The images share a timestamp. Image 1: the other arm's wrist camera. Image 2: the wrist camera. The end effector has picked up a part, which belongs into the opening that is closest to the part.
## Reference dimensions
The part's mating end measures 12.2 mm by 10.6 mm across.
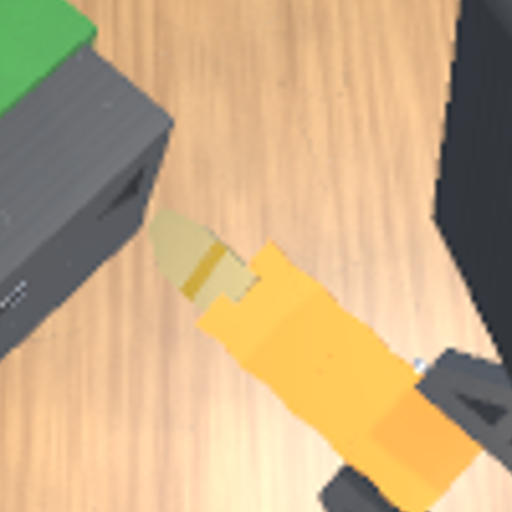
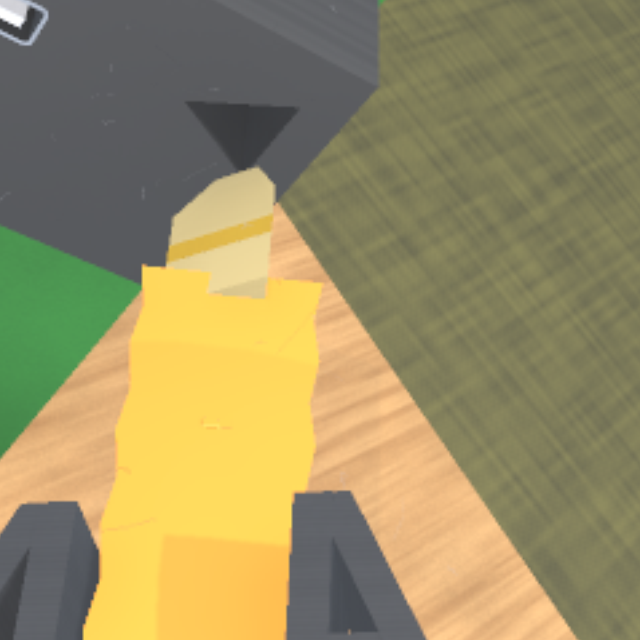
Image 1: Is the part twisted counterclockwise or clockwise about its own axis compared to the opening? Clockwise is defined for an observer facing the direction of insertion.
Counterclockwise
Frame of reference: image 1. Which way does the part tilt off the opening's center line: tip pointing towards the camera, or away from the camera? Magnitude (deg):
3° away
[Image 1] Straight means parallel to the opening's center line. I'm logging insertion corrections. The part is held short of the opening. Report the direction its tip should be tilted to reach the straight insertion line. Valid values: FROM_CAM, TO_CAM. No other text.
TO_CAM
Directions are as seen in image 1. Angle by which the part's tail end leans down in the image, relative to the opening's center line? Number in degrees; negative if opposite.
1
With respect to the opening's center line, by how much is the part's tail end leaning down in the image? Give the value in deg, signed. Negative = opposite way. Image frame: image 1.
1
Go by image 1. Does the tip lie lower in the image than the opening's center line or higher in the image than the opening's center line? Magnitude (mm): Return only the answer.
0.7 mm higher
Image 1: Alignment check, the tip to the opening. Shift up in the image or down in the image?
Down
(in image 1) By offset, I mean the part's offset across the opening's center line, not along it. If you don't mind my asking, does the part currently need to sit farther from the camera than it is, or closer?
closer
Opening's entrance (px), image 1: (127, 192)
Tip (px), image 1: (158, 214)
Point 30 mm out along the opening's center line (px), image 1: (262, 311)
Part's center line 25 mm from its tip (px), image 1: (269, 314)
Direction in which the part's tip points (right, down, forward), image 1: [-0.69, -0.61, 0.39]
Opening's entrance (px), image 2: (242, 129)
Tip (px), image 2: (242, 182)
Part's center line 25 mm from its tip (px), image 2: (225, 347)
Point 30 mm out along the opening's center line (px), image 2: (223, 332)
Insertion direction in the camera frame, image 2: [0.01, -0.79, 0.61]
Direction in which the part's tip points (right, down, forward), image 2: [0.01, -0.76, 0.65]
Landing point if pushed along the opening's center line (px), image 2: (245, 145)
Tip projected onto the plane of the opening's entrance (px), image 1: (131, 190)
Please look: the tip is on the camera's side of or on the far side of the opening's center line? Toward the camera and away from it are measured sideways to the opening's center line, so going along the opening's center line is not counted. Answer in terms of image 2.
Far side
